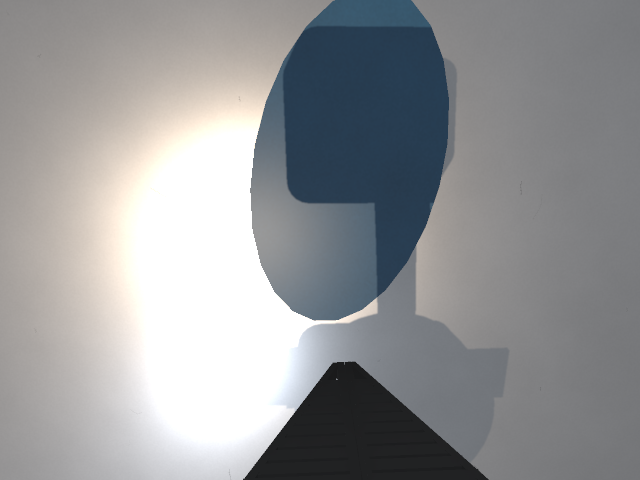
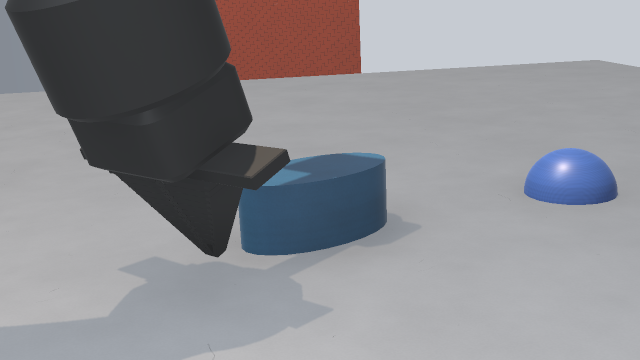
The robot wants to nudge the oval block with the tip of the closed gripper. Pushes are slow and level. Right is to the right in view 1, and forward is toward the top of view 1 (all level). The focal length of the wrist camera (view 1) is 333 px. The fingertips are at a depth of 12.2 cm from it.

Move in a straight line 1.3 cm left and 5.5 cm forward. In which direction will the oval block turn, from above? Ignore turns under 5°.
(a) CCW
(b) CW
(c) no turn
b
